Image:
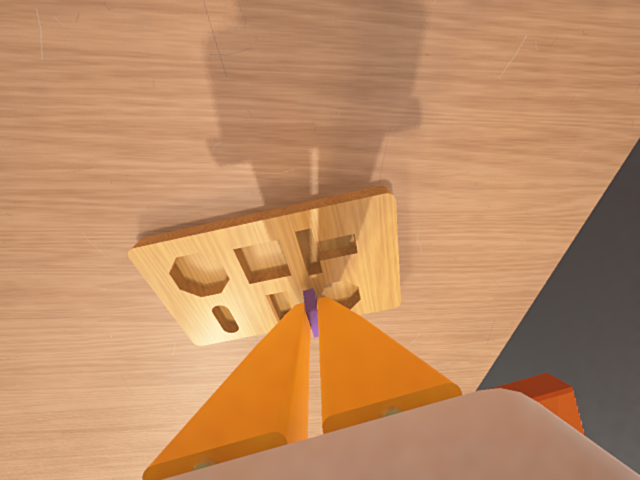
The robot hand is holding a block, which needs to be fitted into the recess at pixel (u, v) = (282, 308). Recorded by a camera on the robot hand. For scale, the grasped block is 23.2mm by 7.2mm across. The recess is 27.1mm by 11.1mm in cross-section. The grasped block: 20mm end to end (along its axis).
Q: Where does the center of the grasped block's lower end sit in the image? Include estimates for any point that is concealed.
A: [311, 301]
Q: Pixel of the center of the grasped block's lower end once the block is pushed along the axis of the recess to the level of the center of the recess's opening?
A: [311, 299]
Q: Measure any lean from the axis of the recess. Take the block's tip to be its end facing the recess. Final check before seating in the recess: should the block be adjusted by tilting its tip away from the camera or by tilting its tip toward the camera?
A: It should be adjusted by tilting its tip 5° toward the camera.
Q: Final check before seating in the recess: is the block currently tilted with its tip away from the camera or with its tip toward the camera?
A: It is tilted with its tip 5° away from the camera.
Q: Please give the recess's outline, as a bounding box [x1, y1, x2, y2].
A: [268, 293, 294, 322]
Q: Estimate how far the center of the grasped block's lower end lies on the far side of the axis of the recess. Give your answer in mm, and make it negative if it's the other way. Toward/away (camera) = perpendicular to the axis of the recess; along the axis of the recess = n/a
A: -8.8
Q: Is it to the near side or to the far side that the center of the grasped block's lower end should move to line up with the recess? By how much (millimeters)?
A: 8.8 mm to the far side
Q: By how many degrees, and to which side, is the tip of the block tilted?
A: 4° to the left
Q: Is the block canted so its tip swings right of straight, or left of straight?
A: Left
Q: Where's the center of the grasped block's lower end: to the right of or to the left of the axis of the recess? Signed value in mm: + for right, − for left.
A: 20.1
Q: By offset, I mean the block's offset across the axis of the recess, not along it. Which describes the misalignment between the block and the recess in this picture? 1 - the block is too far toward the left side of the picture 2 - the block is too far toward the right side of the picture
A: 2
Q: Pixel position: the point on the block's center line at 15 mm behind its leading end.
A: [314, 318]
